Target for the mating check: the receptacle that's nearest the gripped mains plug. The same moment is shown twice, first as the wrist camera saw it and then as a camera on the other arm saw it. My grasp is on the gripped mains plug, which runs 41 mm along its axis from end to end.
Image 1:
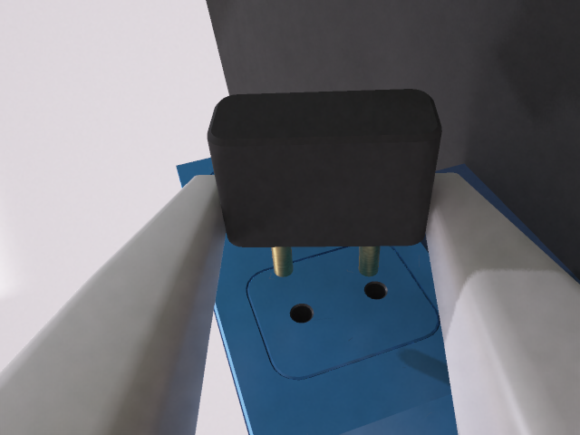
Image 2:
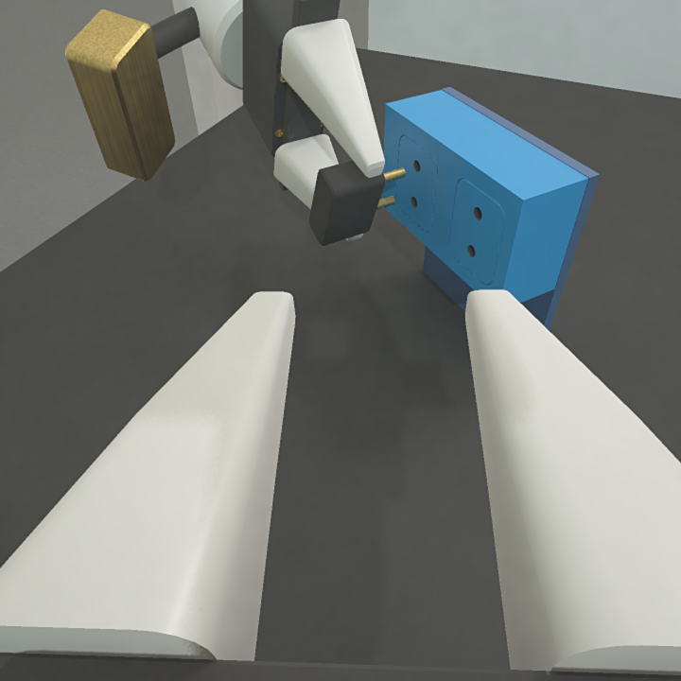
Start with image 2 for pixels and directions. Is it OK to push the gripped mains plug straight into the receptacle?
No. Roll the gripped mains plug 21.2° counterclockwise, as seen from its back end. Move the gripped mains plug 1.3 mm down in the image and 2.9 mm away from the camera. Then guide it straight in.
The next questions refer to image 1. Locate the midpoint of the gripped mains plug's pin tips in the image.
[325, 270]
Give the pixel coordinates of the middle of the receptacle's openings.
[339, 301]
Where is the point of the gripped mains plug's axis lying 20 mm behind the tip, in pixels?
[324, 204]
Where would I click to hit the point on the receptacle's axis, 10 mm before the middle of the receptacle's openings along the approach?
[339, 274]
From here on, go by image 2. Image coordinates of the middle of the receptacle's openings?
[415, 184]
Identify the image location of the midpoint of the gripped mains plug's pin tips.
[398, 186]
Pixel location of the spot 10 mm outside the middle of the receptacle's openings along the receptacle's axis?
[397, 190]
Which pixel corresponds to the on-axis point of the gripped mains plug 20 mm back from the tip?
[361, 197]
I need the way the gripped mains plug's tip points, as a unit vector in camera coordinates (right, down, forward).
[0.88, -0.34, 0.33]
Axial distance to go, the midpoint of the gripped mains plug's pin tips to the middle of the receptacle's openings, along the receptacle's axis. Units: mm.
10.5 mm
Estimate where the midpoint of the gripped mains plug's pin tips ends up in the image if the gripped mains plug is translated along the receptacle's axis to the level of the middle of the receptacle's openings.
[417, 180]
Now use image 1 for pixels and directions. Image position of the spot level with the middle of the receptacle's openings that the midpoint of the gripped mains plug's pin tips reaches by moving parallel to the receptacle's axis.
[326, 299]
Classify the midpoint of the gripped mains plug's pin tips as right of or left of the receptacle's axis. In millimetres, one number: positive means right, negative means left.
-3.2
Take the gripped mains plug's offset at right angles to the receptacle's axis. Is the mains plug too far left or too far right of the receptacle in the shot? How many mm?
Left, 3.2 mm
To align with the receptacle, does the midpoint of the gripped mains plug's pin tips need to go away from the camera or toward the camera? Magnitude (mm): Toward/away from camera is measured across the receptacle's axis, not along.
0.4 mm toward
